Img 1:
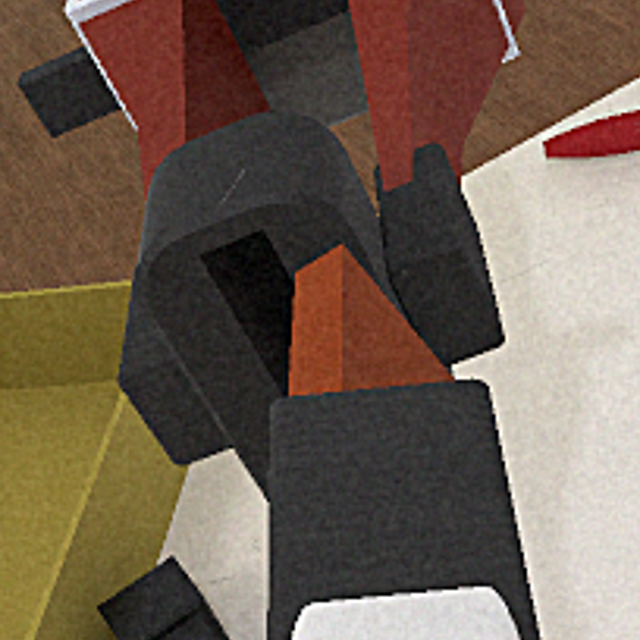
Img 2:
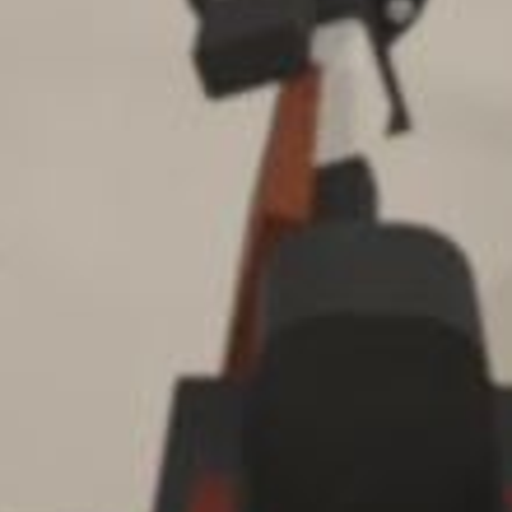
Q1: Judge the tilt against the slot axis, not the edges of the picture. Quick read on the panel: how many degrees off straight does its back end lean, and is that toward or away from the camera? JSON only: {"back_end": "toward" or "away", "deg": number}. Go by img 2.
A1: {"back_end": "toward", "deg": 2.1}
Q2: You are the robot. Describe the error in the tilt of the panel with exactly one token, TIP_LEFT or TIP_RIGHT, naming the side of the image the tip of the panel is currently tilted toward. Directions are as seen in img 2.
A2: TIP_LEFT
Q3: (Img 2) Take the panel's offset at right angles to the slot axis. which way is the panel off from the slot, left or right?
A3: left
